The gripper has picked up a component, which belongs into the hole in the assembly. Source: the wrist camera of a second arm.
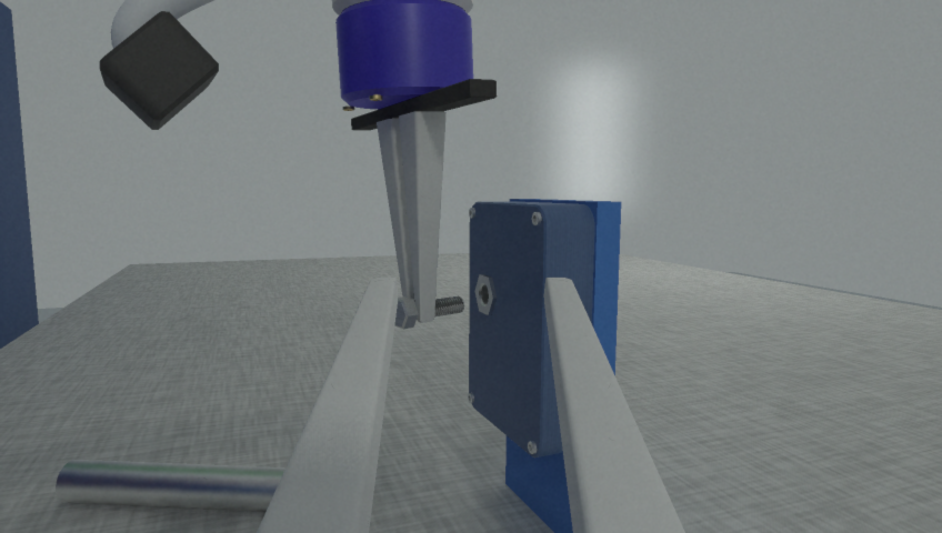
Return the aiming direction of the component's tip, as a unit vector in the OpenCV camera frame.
[0.77, -0.08, 0.63]
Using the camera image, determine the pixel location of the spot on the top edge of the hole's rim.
(482, 284)
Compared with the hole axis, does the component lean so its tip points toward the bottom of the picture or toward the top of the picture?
up
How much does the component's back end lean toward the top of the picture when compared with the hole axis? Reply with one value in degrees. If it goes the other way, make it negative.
-3
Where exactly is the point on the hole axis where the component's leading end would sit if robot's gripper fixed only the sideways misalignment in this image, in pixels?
(459, 296)
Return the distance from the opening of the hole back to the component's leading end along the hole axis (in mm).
12.1 mm
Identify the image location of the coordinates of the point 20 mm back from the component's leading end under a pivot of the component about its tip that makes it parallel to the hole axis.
(418, 307)
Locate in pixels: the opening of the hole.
(483, 294)
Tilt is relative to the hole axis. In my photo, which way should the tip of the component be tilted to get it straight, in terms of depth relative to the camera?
Toward the camera
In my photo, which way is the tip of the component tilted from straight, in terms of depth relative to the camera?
Away from the camera
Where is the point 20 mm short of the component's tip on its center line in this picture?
(424, 309)
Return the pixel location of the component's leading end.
(459, 304)
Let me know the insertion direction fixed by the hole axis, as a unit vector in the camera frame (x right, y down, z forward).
[0.92, -0.04, 0.39]
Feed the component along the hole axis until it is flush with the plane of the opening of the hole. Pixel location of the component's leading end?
(483, 302)
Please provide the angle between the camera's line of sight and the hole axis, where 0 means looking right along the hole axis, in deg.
66°
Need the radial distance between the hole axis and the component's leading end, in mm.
3.8 mm
